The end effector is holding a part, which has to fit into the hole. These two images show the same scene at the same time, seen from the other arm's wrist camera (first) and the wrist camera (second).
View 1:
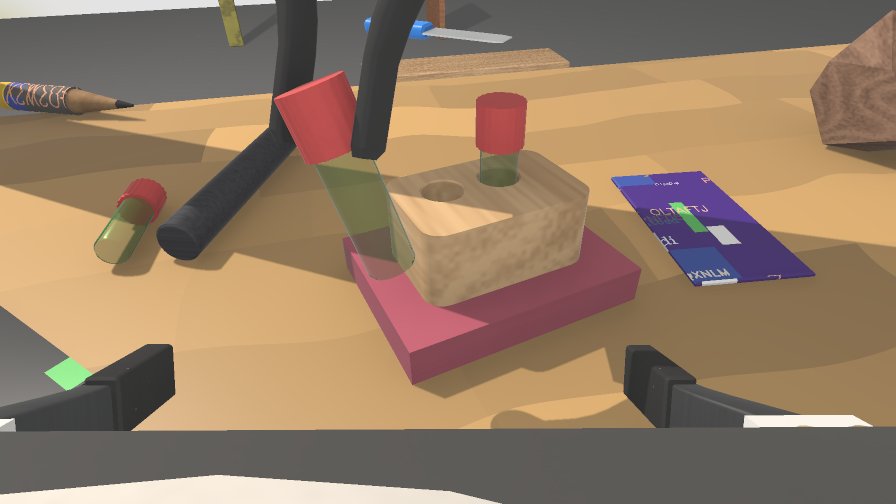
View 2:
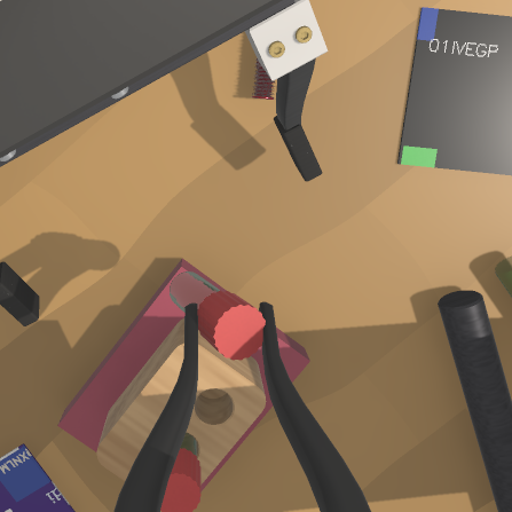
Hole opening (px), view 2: [213, 407]
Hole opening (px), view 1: [442, 190]
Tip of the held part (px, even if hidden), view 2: [185, 288]
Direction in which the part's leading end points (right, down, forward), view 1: [0.33, 0.84, 0.43]
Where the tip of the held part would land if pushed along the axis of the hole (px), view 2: [186, 285]

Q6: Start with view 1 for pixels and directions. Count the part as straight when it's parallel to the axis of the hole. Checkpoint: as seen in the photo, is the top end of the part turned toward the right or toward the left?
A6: left

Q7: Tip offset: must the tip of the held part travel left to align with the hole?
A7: No

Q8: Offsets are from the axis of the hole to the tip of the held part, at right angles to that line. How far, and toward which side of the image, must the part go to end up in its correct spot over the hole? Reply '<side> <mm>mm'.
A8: right 13mm
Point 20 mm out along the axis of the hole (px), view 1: [440, 122]
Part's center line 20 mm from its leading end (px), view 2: [209, 307]

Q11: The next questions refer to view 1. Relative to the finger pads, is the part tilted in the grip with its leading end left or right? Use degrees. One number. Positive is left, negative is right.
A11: -20

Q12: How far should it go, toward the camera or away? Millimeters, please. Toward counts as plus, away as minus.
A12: -39 mm

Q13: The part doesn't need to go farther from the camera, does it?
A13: Yes, it does.
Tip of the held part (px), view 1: [393, 267]
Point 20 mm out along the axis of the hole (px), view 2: [215, 442]
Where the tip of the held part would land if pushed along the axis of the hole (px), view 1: [394, 277]
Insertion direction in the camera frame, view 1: [0.01, 0.81, 0.58]
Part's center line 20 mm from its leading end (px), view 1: [355, 185]

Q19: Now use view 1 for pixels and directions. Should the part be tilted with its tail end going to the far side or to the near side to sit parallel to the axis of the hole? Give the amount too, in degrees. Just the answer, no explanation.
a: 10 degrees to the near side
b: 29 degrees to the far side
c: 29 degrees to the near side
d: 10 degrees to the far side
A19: a

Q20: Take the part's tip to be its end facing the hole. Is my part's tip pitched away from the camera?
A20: No.
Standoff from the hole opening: 3 mm
